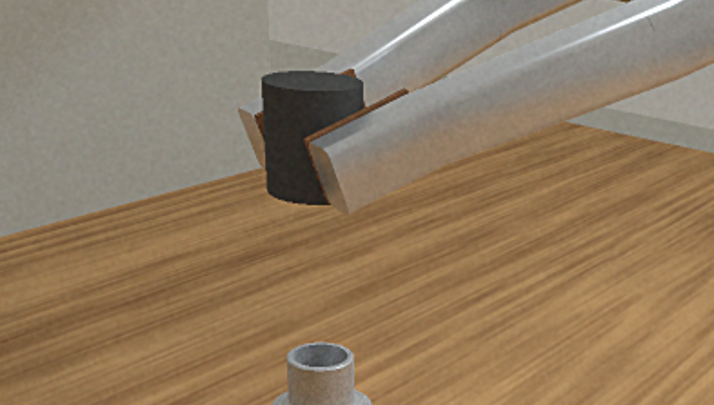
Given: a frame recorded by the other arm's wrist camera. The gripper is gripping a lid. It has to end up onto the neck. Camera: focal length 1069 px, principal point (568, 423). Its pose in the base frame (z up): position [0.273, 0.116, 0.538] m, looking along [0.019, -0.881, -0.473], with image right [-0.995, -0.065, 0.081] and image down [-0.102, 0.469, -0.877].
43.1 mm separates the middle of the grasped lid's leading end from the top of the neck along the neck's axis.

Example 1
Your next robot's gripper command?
It's lined up and straight, so guide it straight on.
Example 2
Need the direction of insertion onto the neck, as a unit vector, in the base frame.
[0.00, 0.00, -1.00]
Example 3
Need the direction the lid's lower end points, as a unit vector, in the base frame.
[0.00, 0.01, -1.00]
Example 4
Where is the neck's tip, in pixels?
(320, 355)
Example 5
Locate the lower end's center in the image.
(315, 191)
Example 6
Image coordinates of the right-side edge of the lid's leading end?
(364, 192)
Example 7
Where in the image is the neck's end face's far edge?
(319, 341)
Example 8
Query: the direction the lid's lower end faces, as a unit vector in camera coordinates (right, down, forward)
[-0.08, 0.88, 0.47]
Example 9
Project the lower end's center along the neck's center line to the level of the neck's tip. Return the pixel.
(321, 355)
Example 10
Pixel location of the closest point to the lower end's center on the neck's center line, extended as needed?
(314, 191)
